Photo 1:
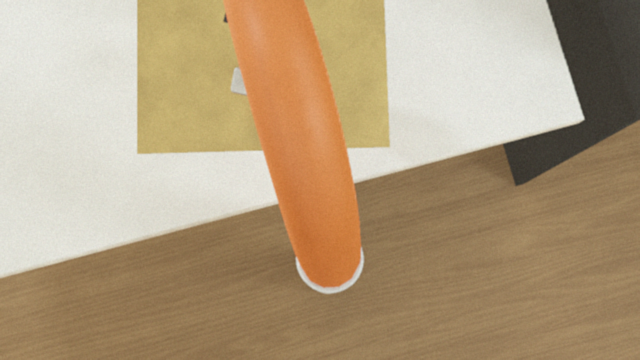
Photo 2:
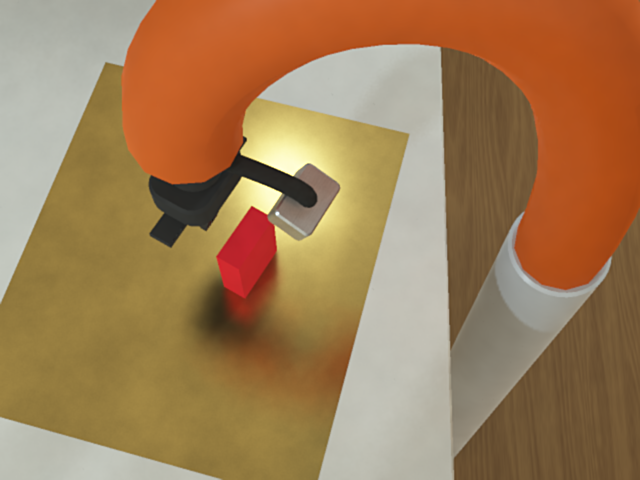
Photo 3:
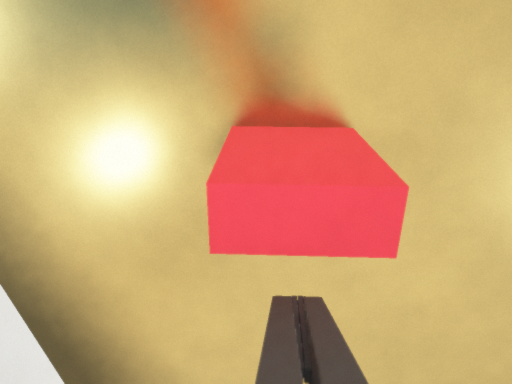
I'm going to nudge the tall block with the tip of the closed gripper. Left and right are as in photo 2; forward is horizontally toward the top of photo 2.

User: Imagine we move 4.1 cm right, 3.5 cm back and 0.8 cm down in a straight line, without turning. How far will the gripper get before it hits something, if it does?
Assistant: About 2.1 cm
